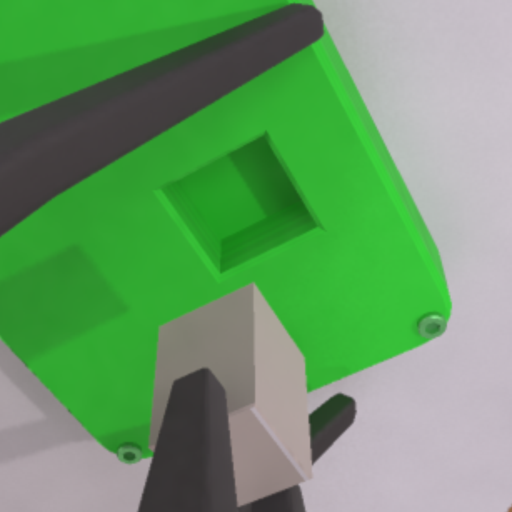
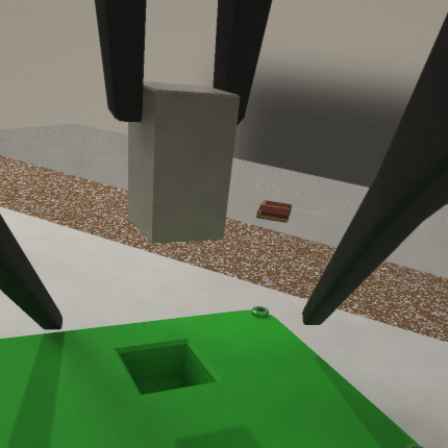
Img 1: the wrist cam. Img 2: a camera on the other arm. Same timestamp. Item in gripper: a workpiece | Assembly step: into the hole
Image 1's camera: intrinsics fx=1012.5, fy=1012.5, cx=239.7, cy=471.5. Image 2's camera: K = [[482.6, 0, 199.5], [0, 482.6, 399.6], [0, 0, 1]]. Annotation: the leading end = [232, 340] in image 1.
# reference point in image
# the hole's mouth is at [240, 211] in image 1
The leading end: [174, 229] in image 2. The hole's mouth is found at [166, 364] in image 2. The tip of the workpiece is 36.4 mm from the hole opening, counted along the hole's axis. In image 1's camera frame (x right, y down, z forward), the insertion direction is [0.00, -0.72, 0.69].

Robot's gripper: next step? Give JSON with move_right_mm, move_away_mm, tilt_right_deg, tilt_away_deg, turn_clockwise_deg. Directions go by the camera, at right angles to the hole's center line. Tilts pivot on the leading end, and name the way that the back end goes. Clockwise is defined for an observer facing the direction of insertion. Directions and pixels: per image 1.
{"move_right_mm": 1.4, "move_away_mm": -0.2, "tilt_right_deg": 0, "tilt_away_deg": 0, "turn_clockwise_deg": 0}
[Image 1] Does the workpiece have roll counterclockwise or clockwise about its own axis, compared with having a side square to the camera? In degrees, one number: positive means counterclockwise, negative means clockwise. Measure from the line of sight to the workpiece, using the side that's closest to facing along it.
+30
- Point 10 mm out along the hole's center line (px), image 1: [240, 243]
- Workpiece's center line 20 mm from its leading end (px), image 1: [232, 430]
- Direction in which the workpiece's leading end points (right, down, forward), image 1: [0.00, -0.72, 0.69]
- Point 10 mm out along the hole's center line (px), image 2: [168, 331]
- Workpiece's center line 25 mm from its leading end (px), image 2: [181, 98]
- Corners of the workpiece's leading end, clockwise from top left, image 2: [128, 219], [193, 216], [223, 240], [151, 244]
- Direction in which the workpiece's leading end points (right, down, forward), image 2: [-0.09, 0.80, 0.60]
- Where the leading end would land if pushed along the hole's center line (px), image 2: [166, 366]
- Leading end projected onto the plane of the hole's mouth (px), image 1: [233, 212]
